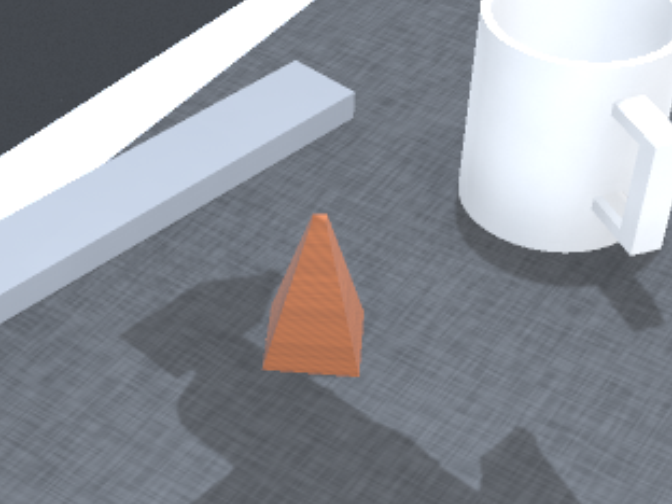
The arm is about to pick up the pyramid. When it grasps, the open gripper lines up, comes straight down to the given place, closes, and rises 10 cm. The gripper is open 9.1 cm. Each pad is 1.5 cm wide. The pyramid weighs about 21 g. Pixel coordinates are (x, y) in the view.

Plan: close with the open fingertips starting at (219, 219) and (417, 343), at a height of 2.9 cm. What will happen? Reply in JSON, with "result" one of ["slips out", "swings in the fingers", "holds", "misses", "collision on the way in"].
{"result": "holds"}
